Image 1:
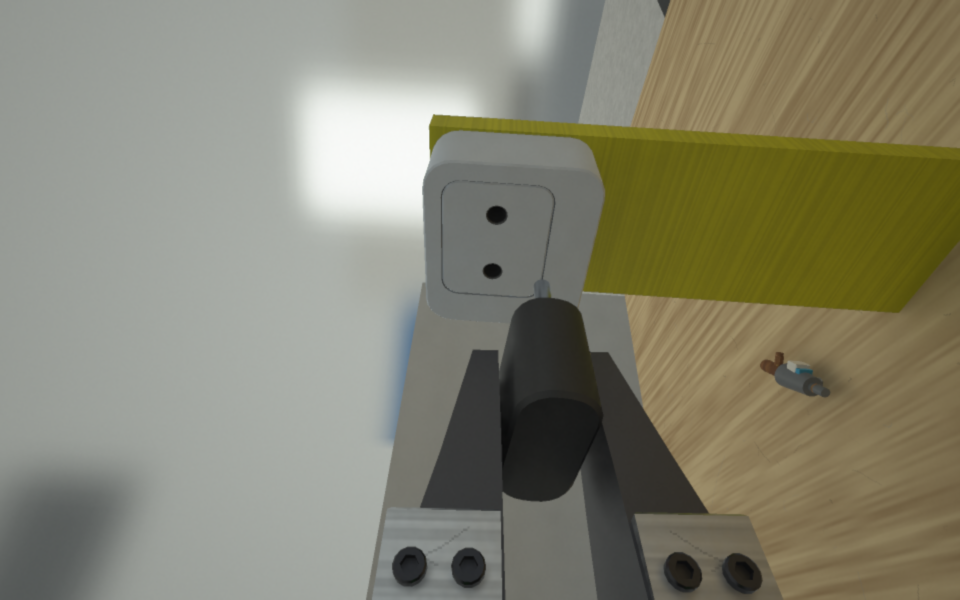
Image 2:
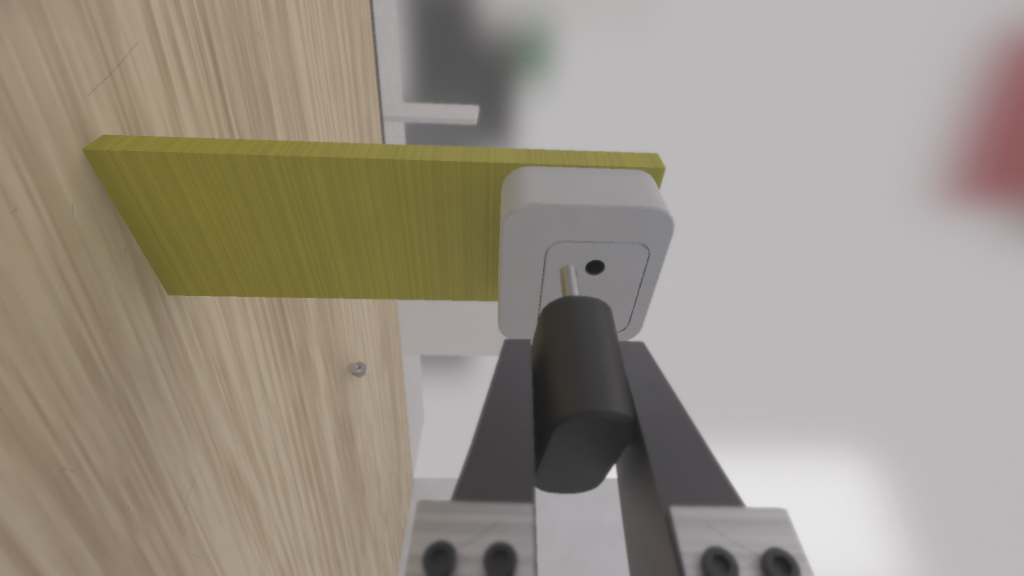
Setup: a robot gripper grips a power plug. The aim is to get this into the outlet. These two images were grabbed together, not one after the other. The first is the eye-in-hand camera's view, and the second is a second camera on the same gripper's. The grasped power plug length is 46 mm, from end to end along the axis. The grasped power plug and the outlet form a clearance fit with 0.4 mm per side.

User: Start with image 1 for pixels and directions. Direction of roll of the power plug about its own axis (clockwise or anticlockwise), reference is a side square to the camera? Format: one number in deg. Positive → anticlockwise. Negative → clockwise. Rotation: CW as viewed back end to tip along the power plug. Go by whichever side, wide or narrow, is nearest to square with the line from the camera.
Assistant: -16
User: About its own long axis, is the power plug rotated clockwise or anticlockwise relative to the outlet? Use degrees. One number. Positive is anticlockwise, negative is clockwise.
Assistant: -5
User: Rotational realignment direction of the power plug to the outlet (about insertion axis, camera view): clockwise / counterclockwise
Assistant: counterclockwise
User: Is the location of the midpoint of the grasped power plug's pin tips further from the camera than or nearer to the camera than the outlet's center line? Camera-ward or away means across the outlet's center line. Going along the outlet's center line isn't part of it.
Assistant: Further
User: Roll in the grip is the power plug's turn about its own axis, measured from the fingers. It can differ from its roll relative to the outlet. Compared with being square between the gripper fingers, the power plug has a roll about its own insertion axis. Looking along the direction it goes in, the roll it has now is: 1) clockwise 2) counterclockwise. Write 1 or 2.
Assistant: 1
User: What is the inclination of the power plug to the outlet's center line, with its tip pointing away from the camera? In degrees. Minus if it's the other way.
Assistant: 3
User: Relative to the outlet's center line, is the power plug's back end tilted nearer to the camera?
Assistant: Yes
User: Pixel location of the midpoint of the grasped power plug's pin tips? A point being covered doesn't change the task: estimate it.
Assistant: (534, 312)
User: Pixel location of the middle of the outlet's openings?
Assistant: (494, 244)
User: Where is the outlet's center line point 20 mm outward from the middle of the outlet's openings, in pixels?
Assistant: (492, 287)
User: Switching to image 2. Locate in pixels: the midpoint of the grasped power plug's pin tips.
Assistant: (559, 295)
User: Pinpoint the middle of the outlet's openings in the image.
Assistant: (590, 291)
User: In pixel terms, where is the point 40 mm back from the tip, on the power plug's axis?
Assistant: (576, 433)
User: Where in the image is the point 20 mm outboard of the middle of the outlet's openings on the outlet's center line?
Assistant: (600, 339)
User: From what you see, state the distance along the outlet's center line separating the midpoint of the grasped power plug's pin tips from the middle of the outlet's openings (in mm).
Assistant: 15.1 mm
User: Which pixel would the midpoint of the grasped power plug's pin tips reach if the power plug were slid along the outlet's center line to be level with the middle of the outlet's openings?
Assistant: (554, 260)
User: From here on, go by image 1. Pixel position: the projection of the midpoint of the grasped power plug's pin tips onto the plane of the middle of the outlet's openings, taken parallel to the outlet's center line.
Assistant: (532, 280)
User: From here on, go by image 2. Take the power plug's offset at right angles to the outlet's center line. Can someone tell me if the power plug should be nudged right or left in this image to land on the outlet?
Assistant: It should be nudged right.
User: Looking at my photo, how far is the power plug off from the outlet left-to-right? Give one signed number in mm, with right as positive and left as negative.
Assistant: -8.7 mm
